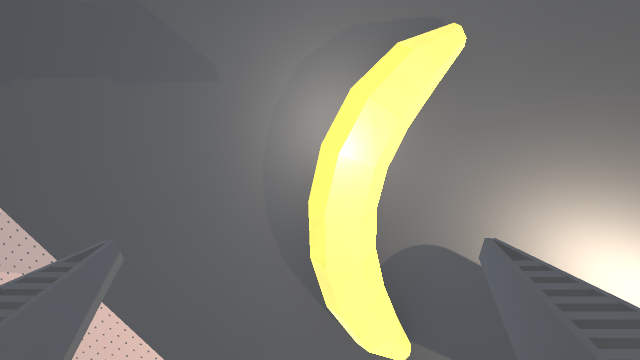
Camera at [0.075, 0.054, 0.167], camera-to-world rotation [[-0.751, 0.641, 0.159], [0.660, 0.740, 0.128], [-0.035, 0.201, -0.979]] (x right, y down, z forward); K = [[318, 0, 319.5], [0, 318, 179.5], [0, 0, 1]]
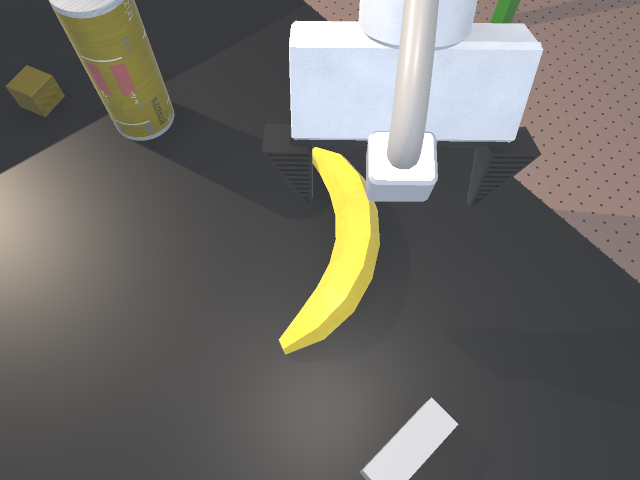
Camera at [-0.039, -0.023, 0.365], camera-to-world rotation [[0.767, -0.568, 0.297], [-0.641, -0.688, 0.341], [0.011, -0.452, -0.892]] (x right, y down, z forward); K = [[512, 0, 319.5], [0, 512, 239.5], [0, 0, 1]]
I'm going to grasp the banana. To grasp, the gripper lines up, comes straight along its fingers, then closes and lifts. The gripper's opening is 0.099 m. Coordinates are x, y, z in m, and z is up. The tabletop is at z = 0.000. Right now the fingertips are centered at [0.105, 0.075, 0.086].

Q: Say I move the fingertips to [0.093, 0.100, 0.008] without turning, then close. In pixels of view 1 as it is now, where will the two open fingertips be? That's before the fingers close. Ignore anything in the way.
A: [267, 206] and [459, 204]

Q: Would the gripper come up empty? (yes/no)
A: no
